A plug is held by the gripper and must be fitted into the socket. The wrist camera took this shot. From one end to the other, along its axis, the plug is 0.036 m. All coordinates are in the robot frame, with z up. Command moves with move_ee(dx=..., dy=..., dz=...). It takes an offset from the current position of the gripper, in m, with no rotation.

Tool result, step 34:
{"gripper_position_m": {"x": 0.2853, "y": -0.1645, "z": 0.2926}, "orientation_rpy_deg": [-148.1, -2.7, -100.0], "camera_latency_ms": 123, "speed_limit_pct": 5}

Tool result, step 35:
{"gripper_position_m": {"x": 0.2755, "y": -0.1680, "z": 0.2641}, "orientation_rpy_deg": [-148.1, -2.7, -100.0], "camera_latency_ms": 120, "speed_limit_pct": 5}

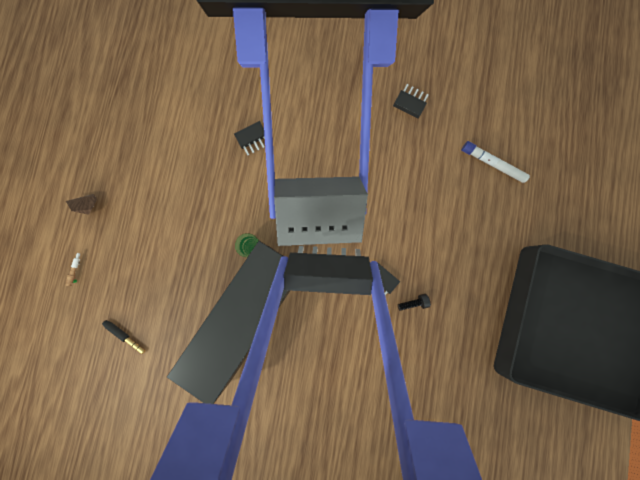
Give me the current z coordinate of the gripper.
0.2641 m
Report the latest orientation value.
[-148.1, -2.7, -100.0]
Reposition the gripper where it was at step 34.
move_ee(dx=0.0098, dy=0.0035, dz=0.0285)
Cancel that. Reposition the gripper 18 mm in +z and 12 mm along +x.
move_ee(dx=0.0120, dy=0.0000, dz=0.0180)
